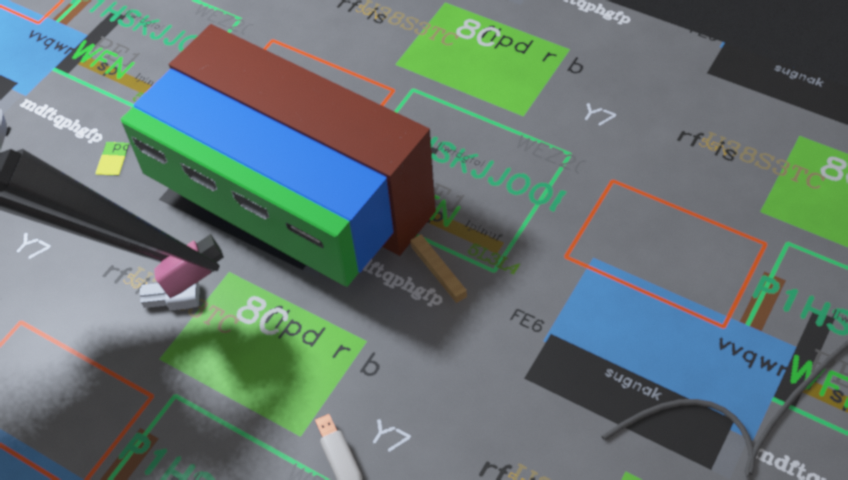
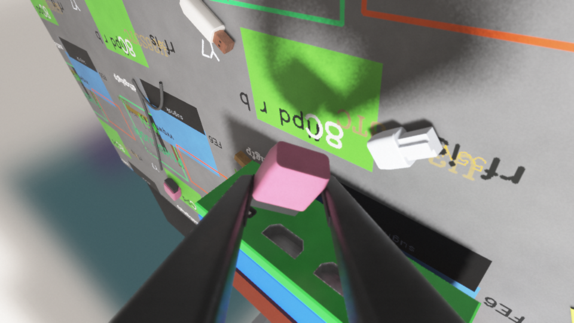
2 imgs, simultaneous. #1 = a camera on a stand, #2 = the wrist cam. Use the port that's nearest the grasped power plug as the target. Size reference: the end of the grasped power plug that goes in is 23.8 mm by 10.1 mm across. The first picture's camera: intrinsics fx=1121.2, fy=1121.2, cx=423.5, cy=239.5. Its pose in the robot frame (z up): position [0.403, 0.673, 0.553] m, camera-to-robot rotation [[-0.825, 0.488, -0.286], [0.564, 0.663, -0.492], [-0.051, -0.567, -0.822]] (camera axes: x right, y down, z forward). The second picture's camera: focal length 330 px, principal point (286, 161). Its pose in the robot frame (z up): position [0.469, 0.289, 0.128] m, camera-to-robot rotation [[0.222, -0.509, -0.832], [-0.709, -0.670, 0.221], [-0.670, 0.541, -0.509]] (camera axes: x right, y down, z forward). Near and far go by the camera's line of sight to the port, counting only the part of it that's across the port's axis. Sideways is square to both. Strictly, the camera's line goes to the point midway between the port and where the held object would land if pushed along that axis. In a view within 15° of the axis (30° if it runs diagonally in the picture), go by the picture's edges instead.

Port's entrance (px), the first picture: (251, 206)
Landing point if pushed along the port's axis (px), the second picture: (277, 238)
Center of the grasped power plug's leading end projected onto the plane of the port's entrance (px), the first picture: (254, 205)
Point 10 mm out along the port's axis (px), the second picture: (283, 228)
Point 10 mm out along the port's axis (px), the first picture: (239, 218)
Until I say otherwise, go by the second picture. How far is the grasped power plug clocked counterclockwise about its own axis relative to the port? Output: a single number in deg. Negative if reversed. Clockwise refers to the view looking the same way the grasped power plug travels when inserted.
+42
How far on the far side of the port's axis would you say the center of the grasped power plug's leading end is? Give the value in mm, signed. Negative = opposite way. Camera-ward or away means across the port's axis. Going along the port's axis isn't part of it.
+1
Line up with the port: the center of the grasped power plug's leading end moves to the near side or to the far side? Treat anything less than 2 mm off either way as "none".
none
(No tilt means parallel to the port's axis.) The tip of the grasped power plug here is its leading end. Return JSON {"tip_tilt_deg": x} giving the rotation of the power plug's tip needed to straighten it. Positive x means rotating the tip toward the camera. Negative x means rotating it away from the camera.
{"tip_tilt_deg": 11}
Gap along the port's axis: 32 mm
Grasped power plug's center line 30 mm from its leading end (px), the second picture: (298, 167)
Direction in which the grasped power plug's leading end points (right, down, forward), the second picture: [-0.40, 0.58, 0.72]
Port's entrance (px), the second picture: (284, 238)
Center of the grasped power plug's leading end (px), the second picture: (272, 202)
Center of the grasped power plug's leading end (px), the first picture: (217, 246)
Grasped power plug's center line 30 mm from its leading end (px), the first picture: (170, 277)
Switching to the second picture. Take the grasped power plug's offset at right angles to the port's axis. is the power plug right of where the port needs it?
no
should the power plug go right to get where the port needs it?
yes
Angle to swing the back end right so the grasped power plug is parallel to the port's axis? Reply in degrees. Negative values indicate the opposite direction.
-25
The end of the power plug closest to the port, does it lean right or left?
It leans left.
